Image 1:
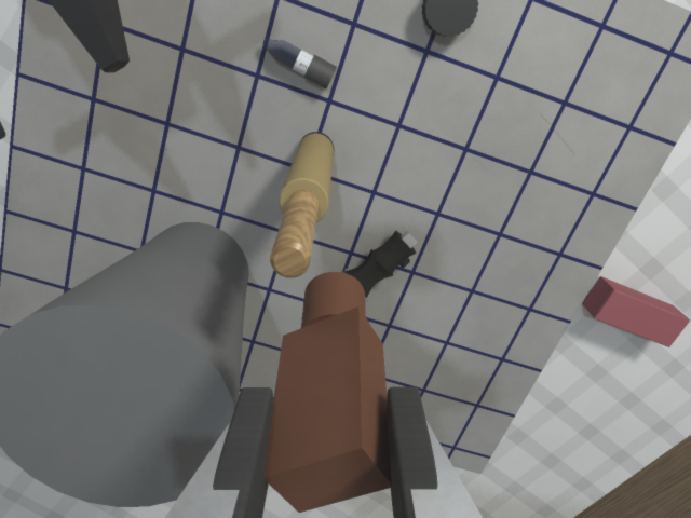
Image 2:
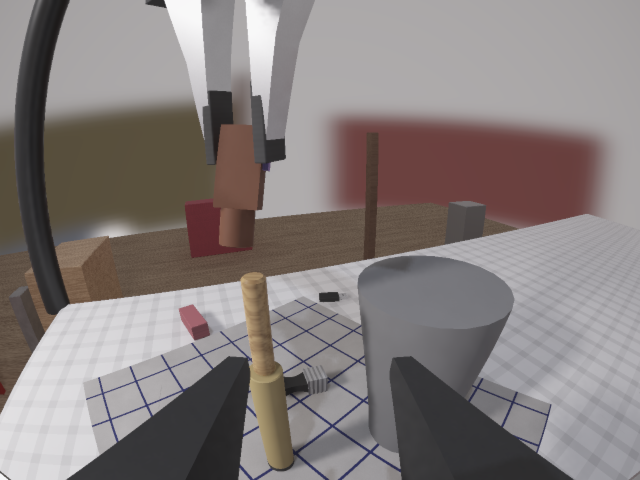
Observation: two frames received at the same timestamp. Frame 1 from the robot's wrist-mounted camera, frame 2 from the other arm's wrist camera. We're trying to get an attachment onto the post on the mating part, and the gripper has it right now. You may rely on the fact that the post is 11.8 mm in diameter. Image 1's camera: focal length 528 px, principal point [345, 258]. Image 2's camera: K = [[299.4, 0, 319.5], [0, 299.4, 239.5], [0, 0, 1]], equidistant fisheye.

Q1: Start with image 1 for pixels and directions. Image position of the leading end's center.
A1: [334, 295]
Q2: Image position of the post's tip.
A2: [289, 261]
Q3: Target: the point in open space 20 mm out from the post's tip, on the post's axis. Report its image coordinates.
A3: [282, 293]
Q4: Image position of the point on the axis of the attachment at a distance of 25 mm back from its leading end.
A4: [332, 363]
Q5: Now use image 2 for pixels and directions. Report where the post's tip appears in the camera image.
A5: [253, 276]
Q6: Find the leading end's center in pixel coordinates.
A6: [236, 244]
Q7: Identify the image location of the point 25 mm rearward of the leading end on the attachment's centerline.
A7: [239, 191]
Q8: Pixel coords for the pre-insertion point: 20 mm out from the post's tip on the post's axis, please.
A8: [249, 233]
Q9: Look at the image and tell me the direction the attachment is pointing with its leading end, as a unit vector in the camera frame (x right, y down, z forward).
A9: [-0.09, 0.99, 0.12]
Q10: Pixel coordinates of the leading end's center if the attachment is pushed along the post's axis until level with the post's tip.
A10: [238, 267]
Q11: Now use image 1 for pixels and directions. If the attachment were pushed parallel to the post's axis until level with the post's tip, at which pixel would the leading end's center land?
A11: [335, 277]
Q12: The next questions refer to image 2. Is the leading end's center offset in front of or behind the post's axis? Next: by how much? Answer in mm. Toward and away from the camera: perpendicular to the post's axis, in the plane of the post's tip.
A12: 12.6 mm behind
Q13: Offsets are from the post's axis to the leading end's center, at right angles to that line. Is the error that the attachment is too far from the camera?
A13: Yes
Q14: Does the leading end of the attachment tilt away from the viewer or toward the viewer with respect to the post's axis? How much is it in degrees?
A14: 8.7 deg toward
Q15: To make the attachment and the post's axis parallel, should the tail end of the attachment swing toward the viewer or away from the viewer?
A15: Toward
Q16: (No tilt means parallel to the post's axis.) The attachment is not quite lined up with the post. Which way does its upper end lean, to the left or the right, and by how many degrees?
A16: To the right, 8.3°
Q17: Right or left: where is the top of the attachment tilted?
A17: right
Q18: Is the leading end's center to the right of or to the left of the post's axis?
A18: Left
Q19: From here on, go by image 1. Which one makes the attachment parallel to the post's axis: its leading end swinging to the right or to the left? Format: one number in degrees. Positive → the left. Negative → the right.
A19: -1.4
